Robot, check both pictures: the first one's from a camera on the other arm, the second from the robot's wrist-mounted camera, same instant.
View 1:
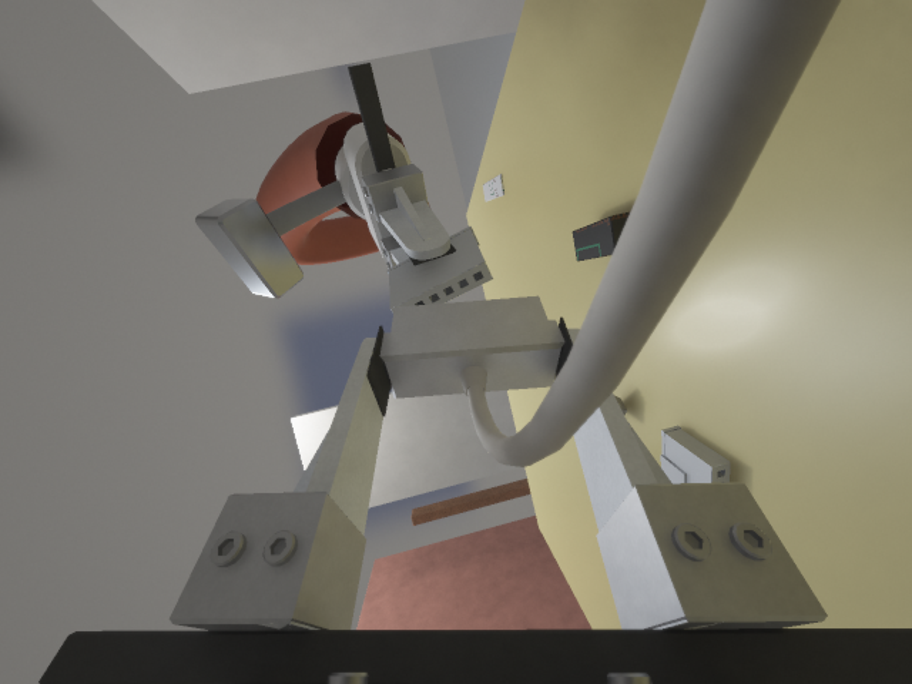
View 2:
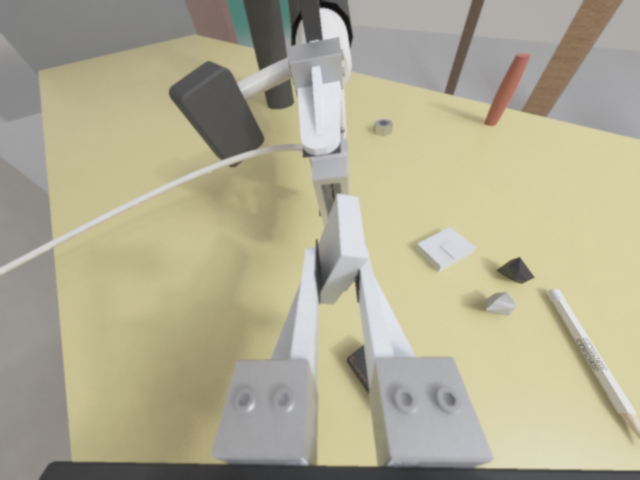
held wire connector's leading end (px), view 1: x=441, y=294
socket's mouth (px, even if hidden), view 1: x=467, y=320
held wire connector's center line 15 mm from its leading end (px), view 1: x=436, y=273
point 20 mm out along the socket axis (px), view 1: x=463, y=286
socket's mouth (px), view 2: x=334, y=210
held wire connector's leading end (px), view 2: x=334, y=226
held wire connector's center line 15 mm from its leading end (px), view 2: x=335, y=254
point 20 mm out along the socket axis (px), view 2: x=336, y=243
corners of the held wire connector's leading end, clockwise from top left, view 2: x=337, y=193, x=358, y=196, x=331, y=250, x=316, y=248
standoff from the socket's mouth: 16 mm
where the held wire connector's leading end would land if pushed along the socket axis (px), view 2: x=332, y=199
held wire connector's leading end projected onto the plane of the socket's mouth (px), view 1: x=442, y=321
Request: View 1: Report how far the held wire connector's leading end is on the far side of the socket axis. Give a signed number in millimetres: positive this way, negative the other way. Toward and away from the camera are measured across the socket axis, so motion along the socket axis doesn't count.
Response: 0
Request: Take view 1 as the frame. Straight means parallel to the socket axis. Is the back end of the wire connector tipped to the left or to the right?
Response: left
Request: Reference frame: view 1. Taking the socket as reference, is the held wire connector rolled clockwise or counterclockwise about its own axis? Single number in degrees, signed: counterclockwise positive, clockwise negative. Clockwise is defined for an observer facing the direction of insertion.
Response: -22
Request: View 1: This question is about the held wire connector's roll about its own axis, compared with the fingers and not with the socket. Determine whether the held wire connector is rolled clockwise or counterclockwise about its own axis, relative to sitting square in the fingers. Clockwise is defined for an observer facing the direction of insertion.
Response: clockwise
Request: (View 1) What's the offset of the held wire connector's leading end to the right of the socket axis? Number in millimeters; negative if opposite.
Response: -9
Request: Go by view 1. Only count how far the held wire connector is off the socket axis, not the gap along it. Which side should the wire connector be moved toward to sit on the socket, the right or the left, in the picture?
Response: right
